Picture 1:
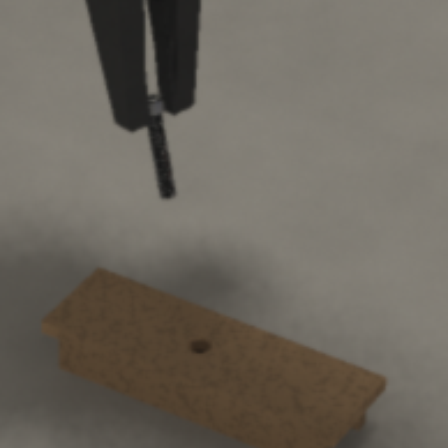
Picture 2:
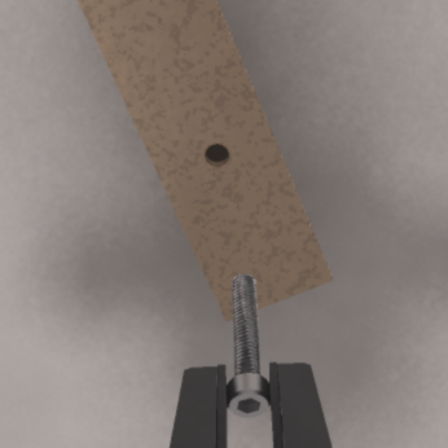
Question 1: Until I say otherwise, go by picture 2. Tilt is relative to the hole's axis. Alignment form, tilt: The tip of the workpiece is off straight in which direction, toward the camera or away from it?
The tip is off straight by 18° toward the camera.
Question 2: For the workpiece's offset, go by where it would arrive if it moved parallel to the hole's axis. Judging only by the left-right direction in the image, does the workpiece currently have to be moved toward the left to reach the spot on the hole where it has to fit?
Yes
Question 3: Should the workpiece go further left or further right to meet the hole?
left
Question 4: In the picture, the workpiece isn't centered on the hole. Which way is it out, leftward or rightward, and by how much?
Rightward, 4.2 mm
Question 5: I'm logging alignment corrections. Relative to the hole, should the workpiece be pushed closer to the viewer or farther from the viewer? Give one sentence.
It should be pushed closer to the viewer.
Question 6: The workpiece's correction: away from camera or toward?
Toward the camera.
